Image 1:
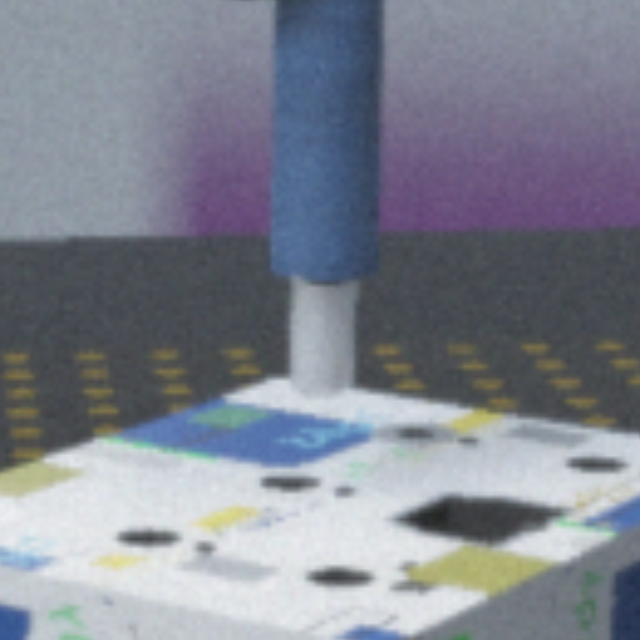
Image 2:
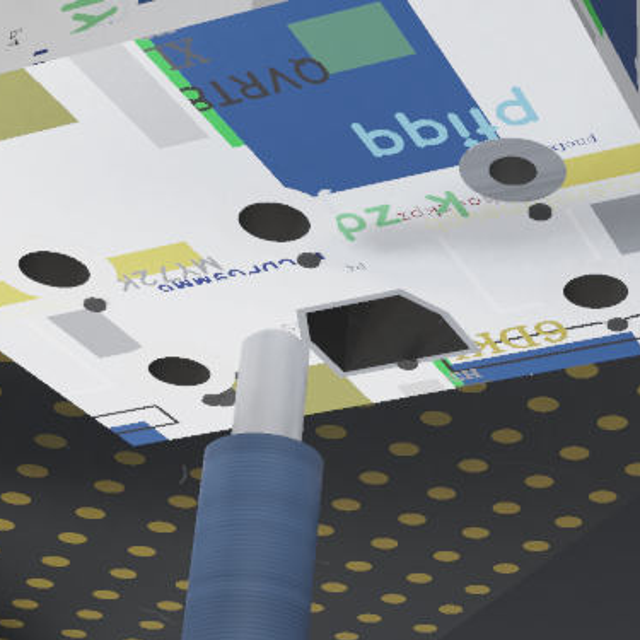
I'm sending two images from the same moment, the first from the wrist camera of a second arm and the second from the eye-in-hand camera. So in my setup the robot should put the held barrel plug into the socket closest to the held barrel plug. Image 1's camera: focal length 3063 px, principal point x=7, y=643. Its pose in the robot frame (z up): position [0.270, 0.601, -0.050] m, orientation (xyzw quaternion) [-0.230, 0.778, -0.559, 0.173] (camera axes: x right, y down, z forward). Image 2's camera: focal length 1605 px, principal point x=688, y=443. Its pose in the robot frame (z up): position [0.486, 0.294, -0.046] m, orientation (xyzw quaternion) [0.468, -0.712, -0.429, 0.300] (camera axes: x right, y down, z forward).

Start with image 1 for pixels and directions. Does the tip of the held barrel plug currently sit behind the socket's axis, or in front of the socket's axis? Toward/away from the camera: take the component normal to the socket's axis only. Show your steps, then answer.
Image 1: tip at x=321, y=393, socket at x=290, y=483
Image 2: tip at x=276, y=340, socket at x=274, y=222
Let g be the gap along the axis, d the offset away from image 1's camera, and s the offset to the right in image 1
s ≈ 2.7 mm
In image 1 it looks 7.9 mm out along the axis: 0.96 g + 0.27 d = 7.9
In image 2 it looks 9.7 mm out along the axis: 0.83 g - 0.51 d + 0.22 s = 9.7
Solving: g = 9.1 mm, d = -3.1 mm
=> in front
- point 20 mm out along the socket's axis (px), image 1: x=293, y=262
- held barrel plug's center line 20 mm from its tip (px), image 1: x=326, y=165
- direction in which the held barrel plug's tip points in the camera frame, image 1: [0.01, 0.95, 0.32]
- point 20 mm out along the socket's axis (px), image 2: x=250, y=435
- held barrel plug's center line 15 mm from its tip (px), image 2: x=259, y=504
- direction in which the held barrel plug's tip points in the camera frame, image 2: [-0.03, -0.89, 0.45]
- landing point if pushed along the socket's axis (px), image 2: x=286, y=249
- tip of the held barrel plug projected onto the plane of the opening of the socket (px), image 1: x=319, y=492
